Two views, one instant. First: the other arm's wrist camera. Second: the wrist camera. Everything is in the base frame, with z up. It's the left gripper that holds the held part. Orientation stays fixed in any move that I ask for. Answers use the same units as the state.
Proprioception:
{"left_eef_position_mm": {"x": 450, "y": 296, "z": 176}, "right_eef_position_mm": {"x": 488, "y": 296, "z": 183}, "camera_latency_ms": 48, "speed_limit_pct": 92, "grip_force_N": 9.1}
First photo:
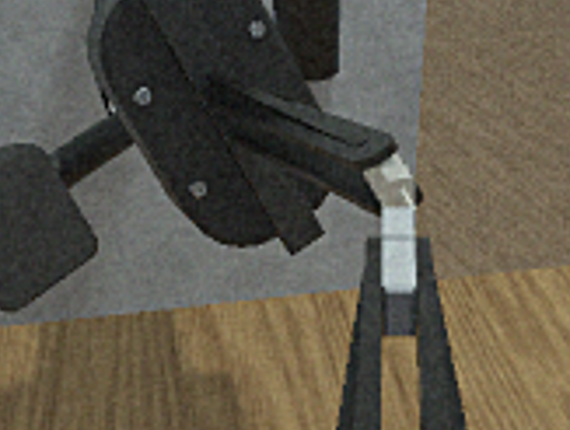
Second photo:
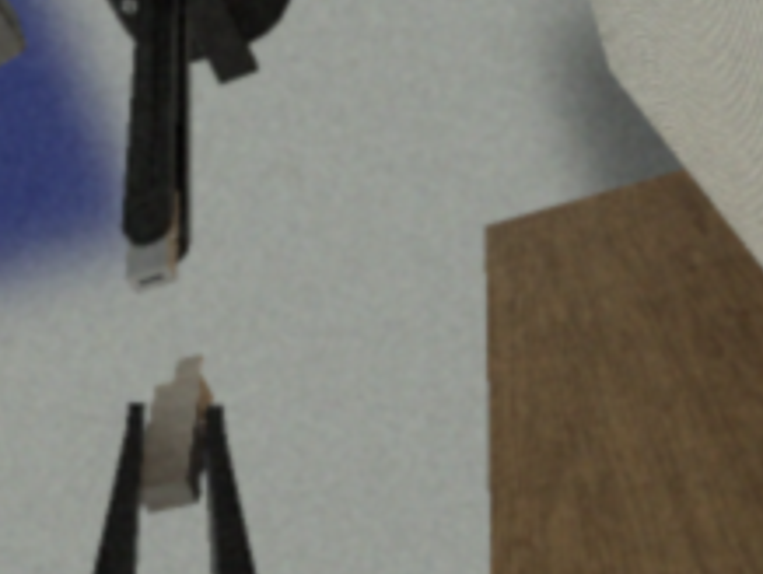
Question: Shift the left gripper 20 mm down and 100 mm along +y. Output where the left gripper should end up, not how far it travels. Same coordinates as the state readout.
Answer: {"x": 450, "y": 396, "z": 156}
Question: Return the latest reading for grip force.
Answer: 9.1 N
